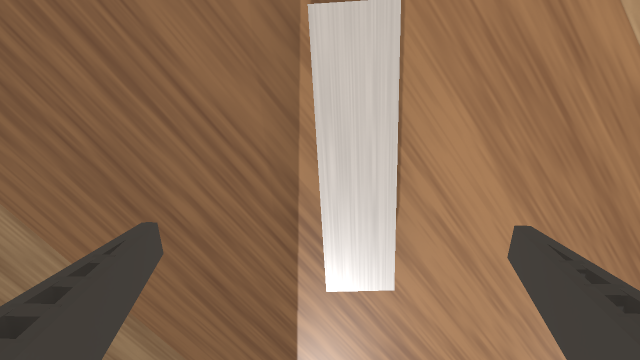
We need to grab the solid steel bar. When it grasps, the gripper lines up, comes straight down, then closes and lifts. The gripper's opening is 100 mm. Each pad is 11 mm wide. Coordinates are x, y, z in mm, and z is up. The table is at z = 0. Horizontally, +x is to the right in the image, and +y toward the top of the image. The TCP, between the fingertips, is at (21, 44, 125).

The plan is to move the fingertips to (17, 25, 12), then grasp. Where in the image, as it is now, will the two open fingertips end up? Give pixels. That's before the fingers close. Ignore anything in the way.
(239, 160) and (413, 160)

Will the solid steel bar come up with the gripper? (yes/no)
yes

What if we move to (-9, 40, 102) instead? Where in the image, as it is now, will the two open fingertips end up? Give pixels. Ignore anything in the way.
(104, 210) and (391, 213)

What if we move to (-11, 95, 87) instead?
(85, 39) and (391, 37)
